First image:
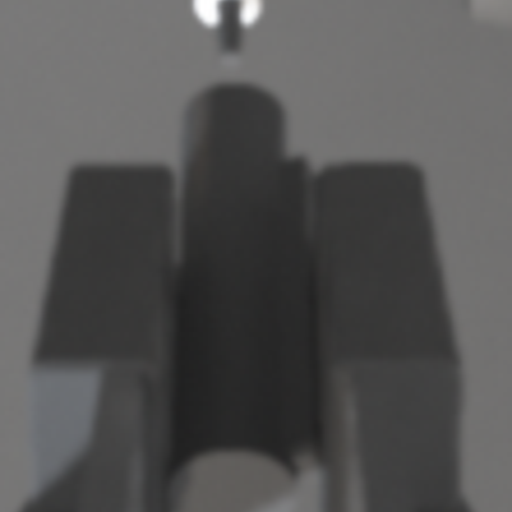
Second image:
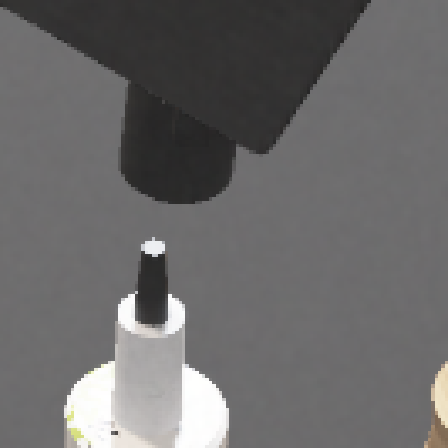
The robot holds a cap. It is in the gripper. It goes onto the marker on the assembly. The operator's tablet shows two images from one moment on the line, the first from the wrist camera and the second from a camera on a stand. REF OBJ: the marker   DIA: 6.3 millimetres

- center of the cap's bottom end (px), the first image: x=234, y=120
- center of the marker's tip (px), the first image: x=230, y=59
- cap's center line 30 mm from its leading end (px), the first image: x=233, y=388
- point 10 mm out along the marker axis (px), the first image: x=233, y=138
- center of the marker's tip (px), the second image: x=154, y=247
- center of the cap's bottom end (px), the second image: x=175, y=168
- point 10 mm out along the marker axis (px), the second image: x=158, y=157
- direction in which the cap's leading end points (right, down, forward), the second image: [-0.03, 0.80, 0.60]
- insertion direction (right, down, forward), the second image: [0.03, 0.80, 0.60]
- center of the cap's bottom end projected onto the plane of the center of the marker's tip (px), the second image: x=171, y=252
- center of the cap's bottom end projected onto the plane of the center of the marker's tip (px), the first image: x=231, y=47
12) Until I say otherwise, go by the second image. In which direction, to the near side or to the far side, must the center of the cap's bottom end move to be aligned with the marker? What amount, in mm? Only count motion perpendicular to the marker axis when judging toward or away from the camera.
far side, 0.6 mm
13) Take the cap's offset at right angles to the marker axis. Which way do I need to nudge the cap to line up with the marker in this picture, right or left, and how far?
Left, 1.4 mm
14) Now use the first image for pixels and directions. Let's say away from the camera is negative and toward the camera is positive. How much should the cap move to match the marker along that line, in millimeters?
-1.5 mm
